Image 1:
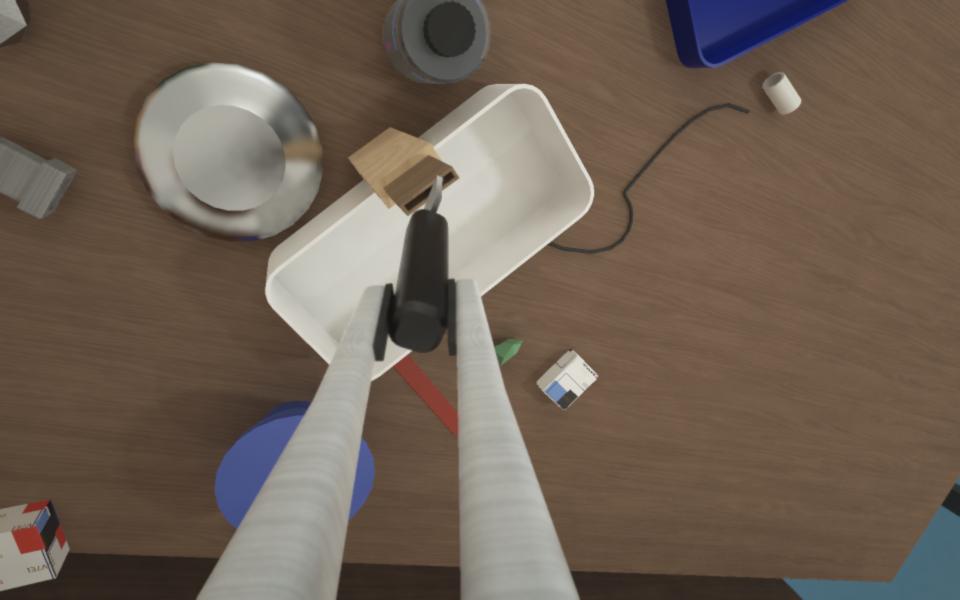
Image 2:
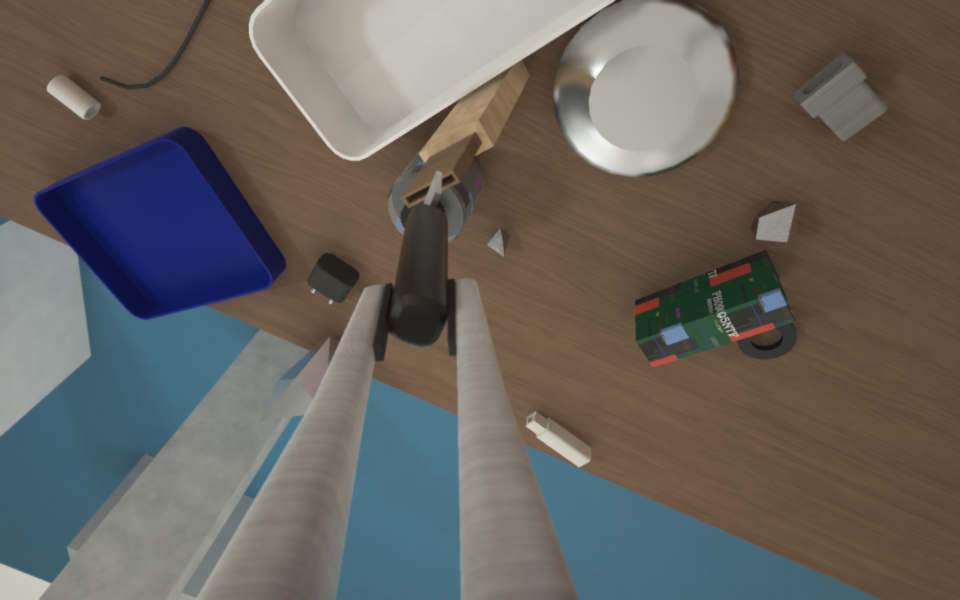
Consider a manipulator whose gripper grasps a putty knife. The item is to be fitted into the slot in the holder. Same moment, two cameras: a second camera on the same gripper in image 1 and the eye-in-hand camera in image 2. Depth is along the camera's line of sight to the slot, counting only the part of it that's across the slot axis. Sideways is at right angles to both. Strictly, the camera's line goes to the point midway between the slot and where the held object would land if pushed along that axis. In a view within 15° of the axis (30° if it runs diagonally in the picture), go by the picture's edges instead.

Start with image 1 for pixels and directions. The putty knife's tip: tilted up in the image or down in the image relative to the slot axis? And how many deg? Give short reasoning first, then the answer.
Tip at (429, 197)
50 mm back along its center line: (425, 242)
If it were straight, that would be at (461, 221)
The difference has a component of 19.3 px down in the image
At about 2.69 px/mm, that's 19.3 / 2.69 = 7.2 mm
Its back end leans asin(7.2 / 50) = 8° that way, so its tip points up in the image
So: 8° up
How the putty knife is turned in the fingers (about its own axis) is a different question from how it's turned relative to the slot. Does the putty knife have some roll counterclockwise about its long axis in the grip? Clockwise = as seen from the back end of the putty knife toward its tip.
no
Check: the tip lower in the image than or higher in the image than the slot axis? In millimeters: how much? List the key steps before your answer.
Tip at (429, 197), slot at (429, 191)
Gap along the axis ≈ 5.7 mm
Pushed straight in, it lands at (426, 194)
Its miss has a component of 3.4 px down in the image
Scale that way ≈ 2.22 px/mm
Offset = 3.4 / 2.22 = 1.5 mm
So: 1.5 mm lower
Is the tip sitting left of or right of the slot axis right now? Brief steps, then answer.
Tip at (429, 197), slot at (429, 191)
Gap along the axis ≈ 5.7 mm
Pushed straight in, it lands at (426, 194)
Its miss has a component of 3.2 px left
Scale that way ≈ 2.17 px/mm
Offset = 3.2 / 2.17 = 1.5 mm
So: left
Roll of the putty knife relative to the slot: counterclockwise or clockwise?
counterclockwise
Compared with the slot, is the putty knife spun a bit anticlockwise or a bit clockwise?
anticlockwise
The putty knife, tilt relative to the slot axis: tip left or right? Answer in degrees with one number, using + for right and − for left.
15
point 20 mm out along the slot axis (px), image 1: (440, 199)
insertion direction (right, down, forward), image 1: [-0.31, -0.34, 0.89]
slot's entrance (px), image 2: (429, 189)
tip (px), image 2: (429, 192)
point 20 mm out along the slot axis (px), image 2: (416, 210)
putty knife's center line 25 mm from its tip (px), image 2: (427, 212)
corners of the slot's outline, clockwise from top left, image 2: (405, 198), (451, 174), (455, 180), (409, 204)
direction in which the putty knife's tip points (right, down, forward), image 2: [-0.05, -0.49, 0.87]
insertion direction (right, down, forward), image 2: [0.21, -0.59, 0.78]
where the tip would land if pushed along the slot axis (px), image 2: (432, 187)
